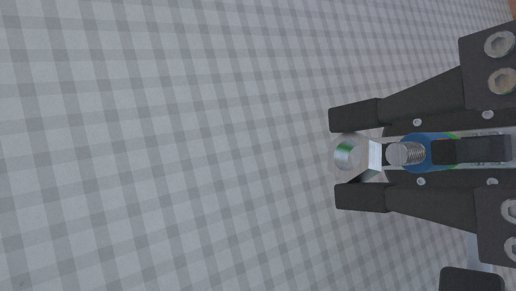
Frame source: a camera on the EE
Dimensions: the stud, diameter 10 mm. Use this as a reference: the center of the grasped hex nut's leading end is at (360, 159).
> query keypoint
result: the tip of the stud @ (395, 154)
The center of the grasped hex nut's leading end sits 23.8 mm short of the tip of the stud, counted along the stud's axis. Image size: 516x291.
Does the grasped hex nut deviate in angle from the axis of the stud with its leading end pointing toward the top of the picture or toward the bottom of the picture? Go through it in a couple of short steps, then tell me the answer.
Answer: Leading end at (360, 159)
10 mm back along its center line: (344, 154)
If it were straight, that would be at (342, 160)
The difference has a component of 5.7 px toward the top of the picture
At about 2.99 px/mm, that's 5.7 / 2.99 = 1.9 mm
Its back end leans asin(1.9 / 10) = 11° that way, so its leading end points toward the bottom of the picture
Final answer: down
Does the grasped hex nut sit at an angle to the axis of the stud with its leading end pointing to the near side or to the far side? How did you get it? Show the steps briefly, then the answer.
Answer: Leading end at (360, 159)
10 mm back along its center line: (344, 154)
If it were straight, that would be at (342, 160)
The difference has a component of 1.7 px to the near side
At about 2.43 px/mm, that's 1.7 / 2.43 = 0.7 mm
Its back end leans asin(0.7 / 10) = 4° that way, so its leading end points to the far side
Final answer: far side
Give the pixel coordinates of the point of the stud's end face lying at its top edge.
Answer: (394, 142)
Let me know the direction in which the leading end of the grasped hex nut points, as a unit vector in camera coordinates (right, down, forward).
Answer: [0.75, 0.16, 0.64]
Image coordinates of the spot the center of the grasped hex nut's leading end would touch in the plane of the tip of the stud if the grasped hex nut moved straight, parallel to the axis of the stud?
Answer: (396, 156)
